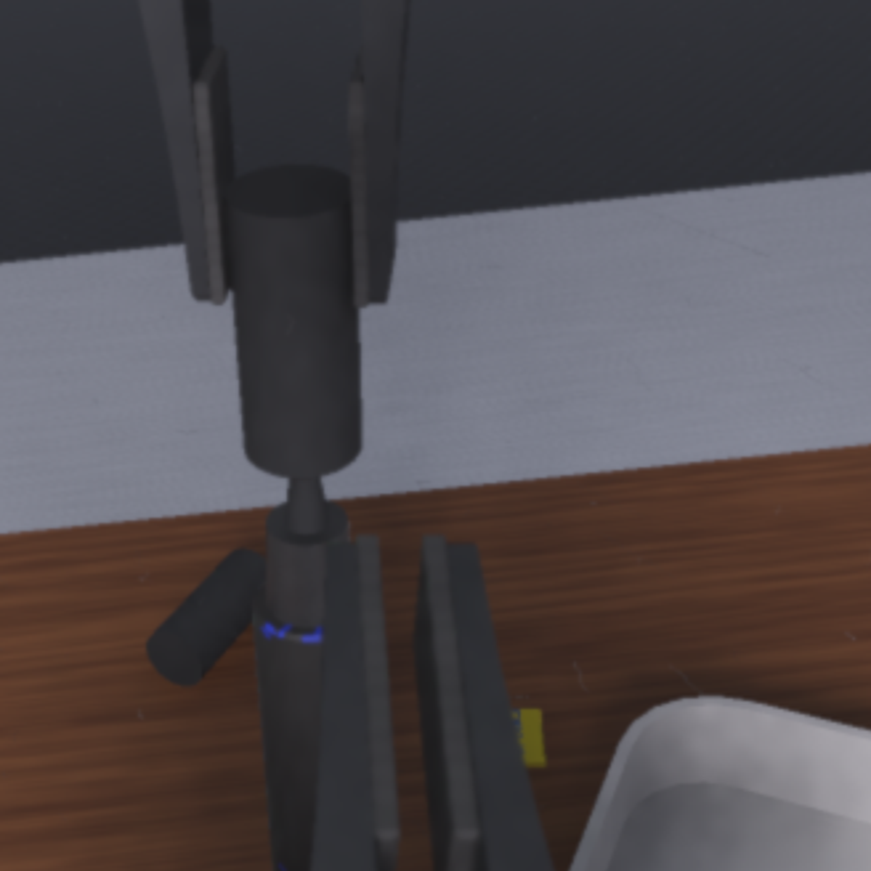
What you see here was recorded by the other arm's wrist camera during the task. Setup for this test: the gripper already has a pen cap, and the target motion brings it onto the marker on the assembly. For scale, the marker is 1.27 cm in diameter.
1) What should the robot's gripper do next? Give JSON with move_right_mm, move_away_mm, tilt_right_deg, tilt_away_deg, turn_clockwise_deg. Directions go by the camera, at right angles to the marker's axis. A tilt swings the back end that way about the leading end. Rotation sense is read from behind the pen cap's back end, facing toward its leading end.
{"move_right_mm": 0.0, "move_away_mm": 0.0, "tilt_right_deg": 0, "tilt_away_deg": 0, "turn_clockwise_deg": 0}

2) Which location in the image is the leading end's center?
[303, 447]

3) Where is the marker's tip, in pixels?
[304, 464]

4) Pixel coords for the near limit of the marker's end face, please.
[304, 472]

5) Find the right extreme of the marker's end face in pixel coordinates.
[318, 464]

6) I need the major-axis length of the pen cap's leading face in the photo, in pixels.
119 px

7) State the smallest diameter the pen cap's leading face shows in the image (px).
64 px

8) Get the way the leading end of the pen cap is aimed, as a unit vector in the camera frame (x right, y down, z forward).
[0.05, 0.83, 0.56]

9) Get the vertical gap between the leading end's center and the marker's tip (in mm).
3 mm

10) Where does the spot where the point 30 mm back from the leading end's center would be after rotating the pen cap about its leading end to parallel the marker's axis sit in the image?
[292, 241]

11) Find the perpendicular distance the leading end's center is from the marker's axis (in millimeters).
0 mm
